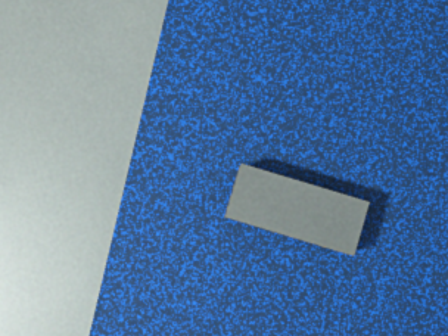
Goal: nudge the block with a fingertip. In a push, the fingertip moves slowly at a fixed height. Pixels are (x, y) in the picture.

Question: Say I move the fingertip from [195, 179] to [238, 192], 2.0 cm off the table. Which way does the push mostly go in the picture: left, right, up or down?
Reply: right

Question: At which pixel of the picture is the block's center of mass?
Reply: [294, 209]

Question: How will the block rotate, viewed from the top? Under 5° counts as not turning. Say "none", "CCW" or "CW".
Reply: none
